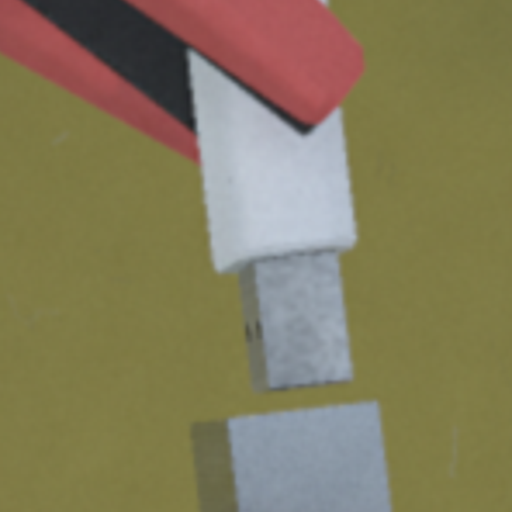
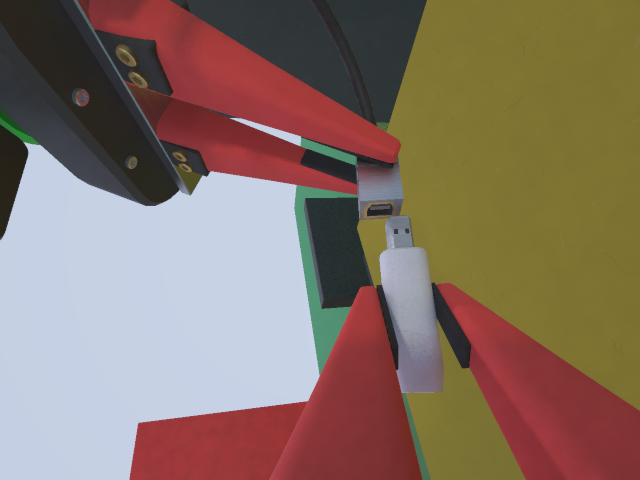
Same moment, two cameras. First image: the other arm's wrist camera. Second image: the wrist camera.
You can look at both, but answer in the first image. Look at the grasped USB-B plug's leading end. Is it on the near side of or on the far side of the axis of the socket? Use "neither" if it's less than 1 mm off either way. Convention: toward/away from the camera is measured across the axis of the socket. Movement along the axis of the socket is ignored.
Far side
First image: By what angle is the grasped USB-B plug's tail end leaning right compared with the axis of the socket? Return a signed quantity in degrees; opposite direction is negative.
0.0
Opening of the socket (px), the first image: (277, 413)
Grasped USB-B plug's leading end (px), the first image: (299, 387)
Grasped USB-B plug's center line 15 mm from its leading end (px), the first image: (279, 228)
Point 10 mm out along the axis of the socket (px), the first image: (264, 300)
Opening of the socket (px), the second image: (380, 209)
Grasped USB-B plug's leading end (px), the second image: (398, 220)
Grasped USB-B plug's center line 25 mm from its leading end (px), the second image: (407, 293)
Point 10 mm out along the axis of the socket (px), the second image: (383, 237)
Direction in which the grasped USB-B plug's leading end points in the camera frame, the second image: [-0.02, -0.91, 0.41]
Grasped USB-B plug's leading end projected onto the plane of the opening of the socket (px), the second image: (397, 215)
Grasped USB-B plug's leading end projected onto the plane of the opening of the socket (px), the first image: (301, 410)
